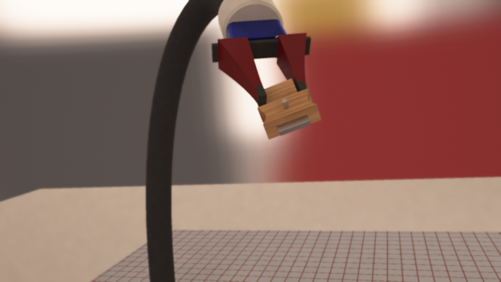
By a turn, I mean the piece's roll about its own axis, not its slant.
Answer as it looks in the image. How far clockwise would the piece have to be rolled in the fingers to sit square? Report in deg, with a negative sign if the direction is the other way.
19
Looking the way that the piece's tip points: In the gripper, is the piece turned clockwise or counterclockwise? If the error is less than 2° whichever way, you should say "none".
clockwise
